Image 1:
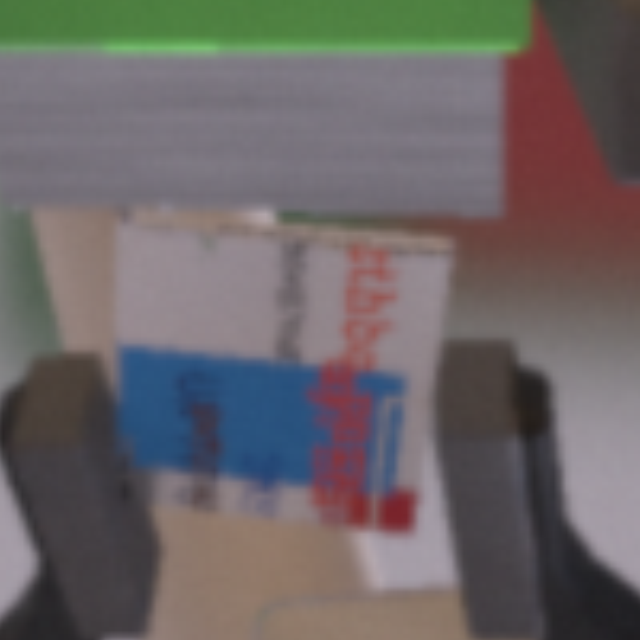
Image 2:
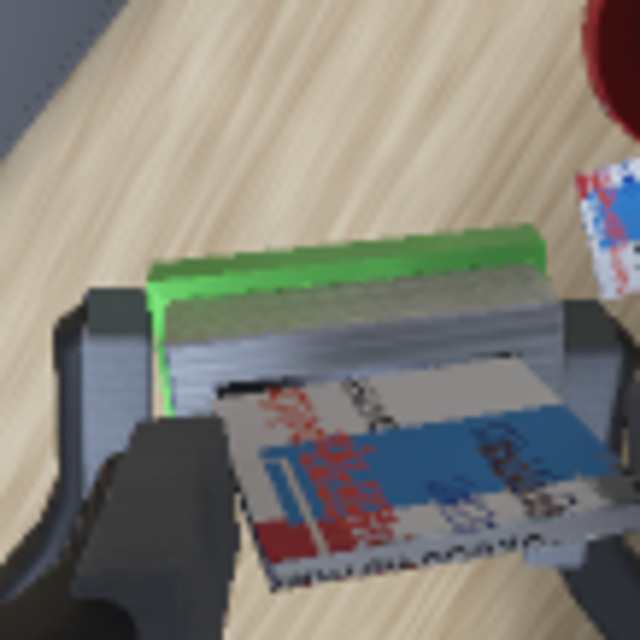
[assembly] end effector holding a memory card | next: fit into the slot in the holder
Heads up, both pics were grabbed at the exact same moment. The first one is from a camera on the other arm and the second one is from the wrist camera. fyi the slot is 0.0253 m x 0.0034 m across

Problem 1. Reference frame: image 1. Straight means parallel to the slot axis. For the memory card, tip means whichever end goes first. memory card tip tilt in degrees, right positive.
6
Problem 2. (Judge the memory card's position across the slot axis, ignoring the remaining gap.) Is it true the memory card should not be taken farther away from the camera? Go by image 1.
Yes
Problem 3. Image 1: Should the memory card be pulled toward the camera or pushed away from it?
pulled
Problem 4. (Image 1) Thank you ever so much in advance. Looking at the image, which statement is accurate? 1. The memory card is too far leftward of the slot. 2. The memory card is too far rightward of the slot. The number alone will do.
2
